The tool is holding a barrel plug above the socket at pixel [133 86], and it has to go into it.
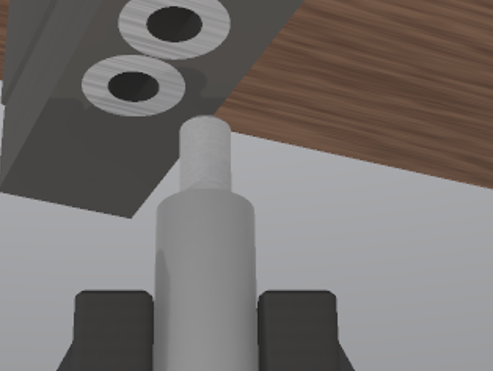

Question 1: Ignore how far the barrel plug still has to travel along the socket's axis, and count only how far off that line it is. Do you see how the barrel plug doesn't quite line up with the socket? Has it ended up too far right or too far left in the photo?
It's ended up too far right.
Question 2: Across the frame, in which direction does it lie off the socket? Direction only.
right
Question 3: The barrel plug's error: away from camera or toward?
Toward the camera.
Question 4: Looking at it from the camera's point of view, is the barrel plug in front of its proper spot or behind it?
front
